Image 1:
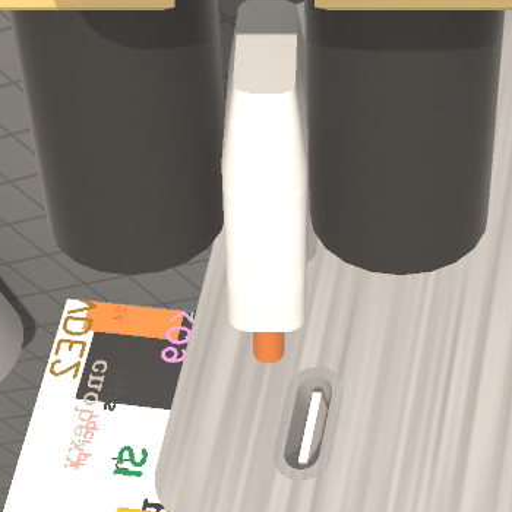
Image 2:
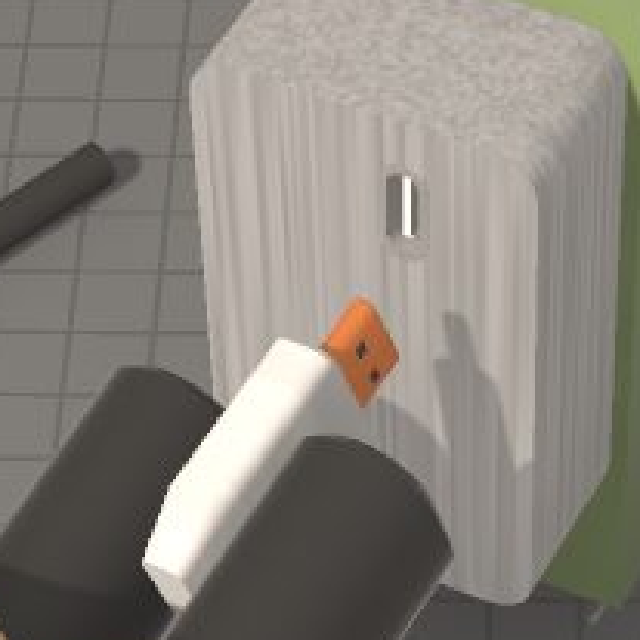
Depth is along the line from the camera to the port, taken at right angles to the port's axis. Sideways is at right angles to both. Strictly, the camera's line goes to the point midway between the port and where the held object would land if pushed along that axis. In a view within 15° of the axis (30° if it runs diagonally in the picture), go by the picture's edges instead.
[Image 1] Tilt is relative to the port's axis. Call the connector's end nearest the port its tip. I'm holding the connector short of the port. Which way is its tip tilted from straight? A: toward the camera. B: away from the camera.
A
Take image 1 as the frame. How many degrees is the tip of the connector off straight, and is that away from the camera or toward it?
9°, toward the camera
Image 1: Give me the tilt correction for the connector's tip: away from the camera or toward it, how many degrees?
Away from the camera, 9°
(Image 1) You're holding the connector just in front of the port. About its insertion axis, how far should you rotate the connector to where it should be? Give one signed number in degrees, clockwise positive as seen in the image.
+11°
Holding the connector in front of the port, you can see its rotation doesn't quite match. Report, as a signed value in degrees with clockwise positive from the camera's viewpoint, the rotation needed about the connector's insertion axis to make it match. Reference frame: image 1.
+11 degrees
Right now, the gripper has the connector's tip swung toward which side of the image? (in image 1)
Left
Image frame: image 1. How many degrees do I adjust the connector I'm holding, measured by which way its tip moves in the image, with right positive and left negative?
13°
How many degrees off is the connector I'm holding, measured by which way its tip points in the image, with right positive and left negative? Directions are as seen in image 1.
-13°
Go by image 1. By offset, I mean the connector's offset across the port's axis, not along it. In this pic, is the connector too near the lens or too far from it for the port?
Too far
